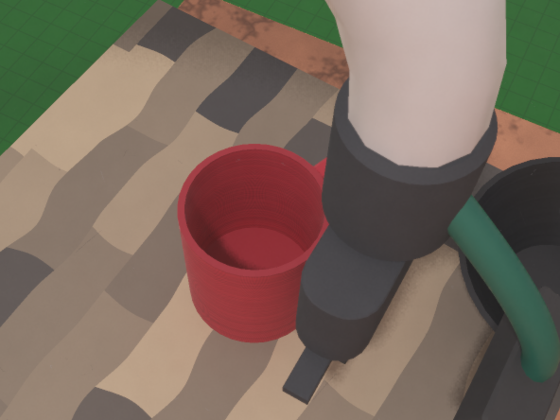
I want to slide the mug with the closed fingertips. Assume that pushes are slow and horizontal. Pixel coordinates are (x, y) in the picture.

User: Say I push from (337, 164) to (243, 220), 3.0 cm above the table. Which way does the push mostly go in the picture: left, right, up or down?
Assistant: left

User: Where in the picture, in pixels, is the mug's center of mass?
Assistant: (263, 246)

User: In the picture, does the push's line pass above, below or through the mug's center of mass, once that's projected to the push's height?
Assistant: Above it

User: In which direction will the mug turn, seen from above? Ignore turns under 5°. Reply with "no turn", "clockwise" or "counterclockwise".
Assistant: counterclockwise
